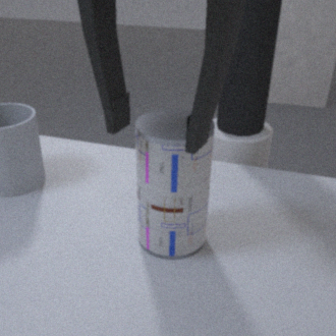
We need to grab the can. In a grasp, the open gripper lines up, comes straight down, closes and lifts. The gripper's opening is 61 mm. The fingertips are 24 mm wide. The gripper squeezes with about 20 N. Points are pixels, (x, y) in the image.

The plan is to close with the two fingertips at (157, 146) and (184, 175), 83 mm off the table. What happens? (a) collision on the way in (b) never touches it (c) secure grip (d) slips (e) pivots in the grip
a
